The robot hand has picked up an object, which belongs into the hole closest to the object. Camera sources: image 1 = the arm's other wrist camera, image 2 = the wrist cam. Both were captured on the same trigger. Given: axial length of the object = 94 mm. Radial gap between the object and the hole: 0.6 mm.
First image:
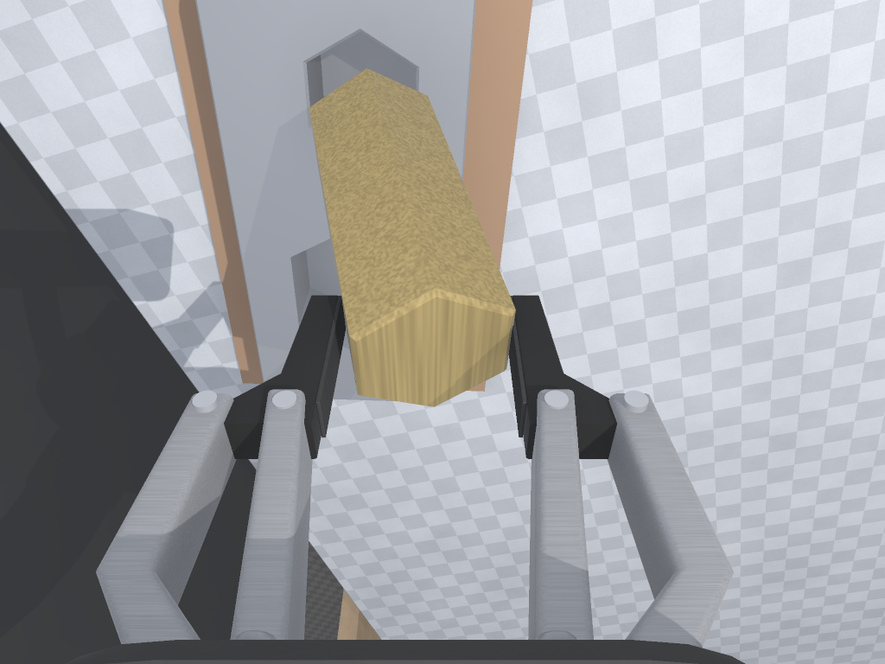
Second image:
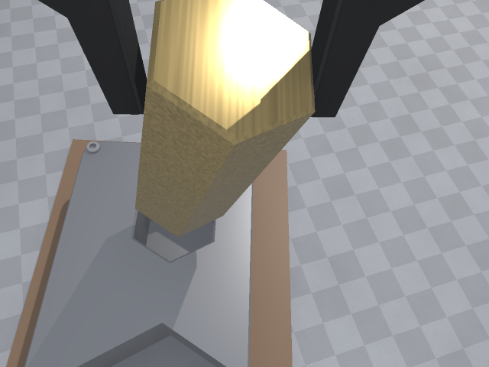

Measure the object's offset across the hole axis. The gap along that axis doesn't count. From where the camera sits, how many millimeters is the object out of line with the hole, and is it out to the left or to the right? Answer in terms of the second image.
5 mm, to the right
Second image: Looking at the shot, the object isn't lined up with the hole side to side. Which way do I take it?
Left
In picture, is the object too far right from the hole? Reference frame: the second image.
Yes
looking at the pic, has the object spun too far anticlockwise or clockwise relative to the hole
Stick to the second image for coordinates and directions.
anticlockwise
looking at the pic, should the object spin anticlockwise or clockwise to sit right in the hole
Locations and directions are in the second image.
clockwise
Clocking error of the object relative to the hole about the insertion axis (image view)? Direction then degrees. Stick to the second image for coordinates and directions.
CCW 3 deg
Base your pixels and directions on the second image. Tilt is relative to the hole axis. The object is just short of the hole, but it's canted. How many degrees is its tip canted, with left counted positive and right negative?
+10°
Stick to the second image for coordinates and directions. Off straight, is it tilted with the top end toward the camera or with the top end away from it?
Top toward
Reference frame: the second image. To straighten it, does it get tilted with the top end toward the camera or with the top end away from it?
Top away
